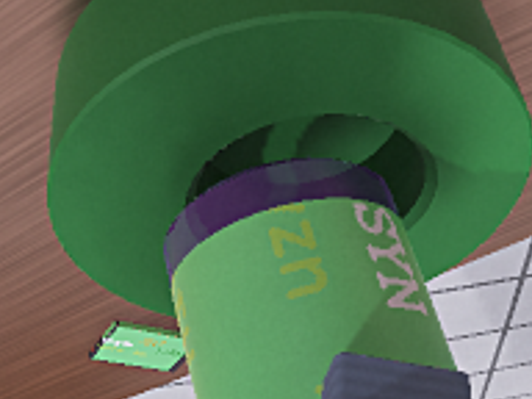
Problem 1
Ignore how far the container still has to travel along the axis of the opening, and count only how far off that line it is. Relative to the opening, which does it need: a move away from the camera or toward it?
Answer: away
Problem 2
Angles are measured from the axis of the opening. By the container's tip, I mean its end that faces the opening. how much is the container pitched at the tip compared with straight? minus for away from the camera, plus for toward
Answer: +6°
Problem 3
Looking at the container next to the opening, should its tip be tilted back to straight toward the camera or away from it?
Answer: Its tip should be tilted back away from the camera.
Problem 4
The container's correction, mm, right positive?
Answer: 7 mm
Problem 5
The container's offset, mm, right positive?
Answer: -7 mm
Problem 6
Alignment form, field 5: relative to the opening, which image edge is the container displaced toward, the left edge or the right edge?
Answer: Left edge
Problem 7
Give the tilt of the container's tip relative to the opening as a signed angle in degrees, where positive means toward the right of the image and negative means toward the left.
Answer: -6°
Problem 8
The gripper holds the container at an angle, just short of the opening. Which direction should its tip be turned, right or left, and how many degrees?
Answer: Right, 6 degrees
